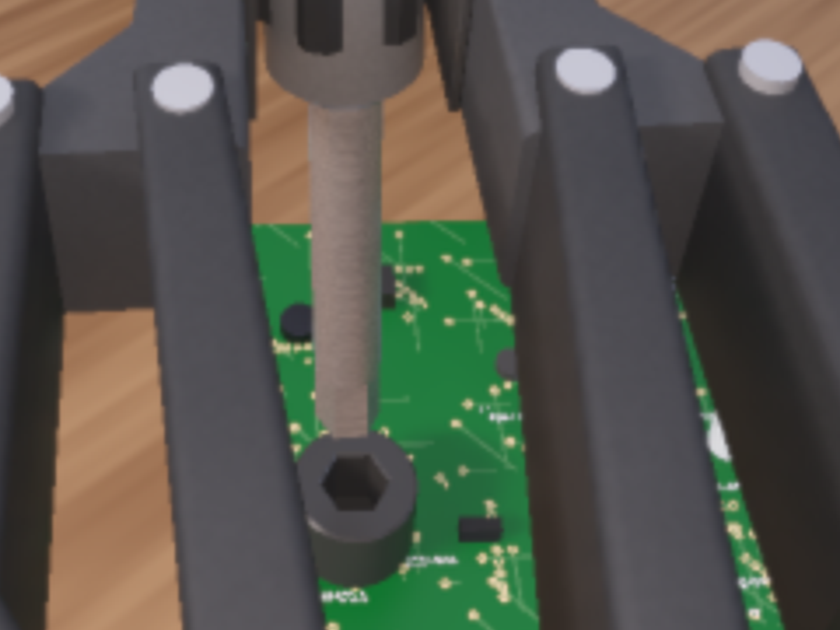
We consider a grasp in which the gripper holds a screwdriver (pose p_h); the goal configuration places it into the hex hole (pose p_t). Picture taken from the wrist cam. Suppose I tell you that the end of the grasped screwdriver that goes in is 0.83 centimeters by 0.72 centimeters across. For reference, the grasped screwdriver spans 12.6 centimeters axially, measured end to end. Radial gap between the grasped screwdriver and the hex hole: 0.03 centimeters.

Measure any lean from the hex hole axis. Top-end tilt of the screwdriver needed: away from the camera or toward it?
The top end needs tilting 3° toward the camera.
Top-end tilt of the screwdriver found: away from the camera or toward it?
The top end is tilted 3° away from the camera.
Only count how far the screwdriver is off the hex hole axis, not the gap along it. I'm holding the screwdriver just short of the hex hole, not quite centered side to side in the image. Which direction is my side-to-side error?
Leftward.
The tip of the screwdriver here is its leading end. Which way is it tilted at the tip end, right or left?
right
